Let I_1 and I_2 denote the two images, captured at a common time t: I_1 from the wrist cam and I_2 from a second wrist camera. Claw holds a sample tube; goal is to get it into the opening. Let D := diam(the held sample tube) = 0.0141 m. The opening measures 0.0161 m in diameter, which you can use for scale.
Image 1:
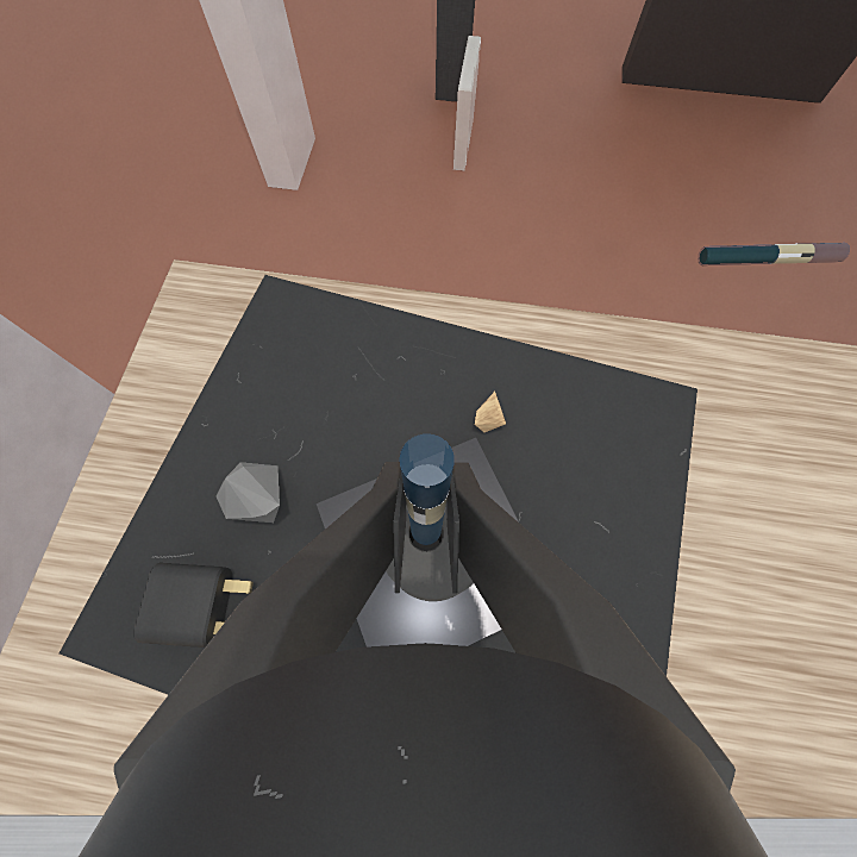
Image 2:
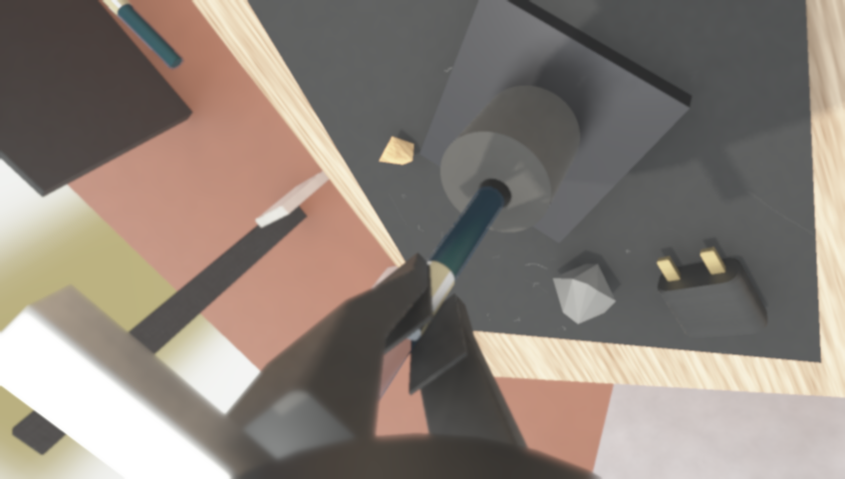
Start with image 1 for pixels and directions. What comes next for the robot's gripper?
Shift the sample tube 1.2 mm toward the bottom of the picture. Then push it straight in.
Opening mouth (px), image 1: [426, 533]
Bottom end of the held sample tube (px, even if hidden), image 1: [426, 530]
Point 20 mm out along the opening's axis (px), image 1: [426, 526]
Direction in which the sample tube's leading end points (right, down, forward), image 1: [-0.01, 0.37, 0.93]
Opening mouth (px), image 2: [494, 193]
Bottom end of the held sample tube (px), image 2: [490, 198]
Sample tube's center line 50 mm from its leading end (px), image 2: [442, 268]
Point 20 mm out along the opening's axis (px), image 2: [478, 218]
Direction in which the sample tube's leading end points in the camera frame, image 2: [0.48, -0.62, 0.62]
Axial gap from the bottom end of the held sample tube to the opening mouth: 3.0 mm
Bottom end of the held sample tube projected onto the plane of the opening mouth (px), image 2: [493, 194]
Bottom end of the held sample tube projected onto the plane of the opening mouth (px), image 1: [426, 531]
